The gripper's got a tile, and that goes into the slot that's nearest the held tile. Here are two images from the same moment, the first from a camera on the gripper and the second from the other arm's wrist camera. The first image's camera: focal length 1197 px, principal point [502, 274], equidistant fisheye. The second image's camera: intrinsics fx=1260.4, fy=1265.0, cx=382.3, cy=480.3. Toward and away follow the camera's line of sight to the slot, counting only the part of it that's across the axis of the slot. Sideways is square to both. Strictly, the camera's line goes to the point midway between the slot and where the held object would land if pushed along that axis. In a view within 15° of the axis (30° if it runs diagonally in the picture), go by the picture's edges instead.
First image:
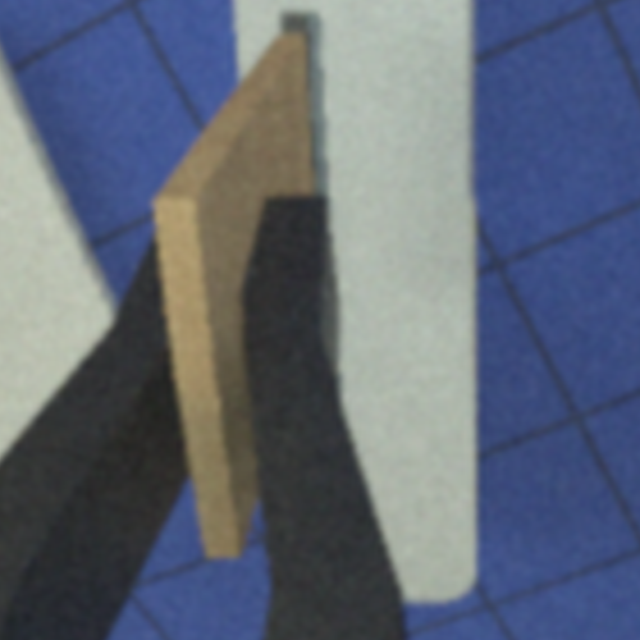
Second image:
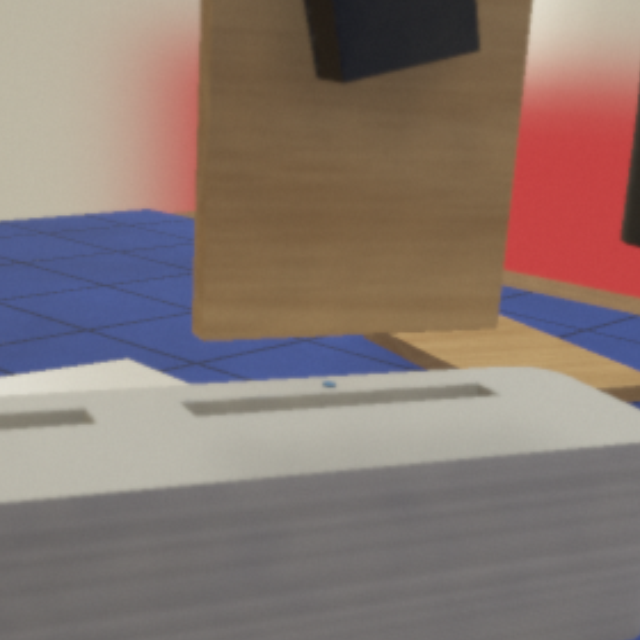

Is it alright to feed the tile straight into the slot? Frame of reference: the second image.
Yes. It's lined up and straight, so slide it straight in.
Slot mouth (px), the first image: [307, 148]
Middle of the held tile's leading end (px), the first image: [298, 169]
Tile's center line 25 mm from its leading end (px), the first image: [271, 229]
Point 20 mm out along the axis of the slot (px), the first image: [288, 191]
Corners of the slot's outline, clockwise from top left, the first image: [280, 12], [320, 11], [334, 276], [297, 276]
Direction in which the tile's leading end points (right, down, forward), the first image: [0.00, -0.42, 0.91]
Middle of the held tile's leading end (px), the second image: [351, 331]
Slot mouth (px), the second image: [347, 398]
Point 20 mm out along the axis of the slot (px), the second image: [358, 256]
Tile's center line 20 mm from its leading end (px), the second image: [361, 184]
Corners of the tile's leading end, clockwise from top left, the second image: [191, 333], [481, 322], [497, 329], [202, 341]
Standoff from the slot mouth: 10 mm
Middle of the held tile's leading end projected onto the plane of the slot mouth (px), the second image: [346, 398]
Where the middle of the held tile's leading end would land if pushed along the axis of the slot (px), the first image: [307, 149]
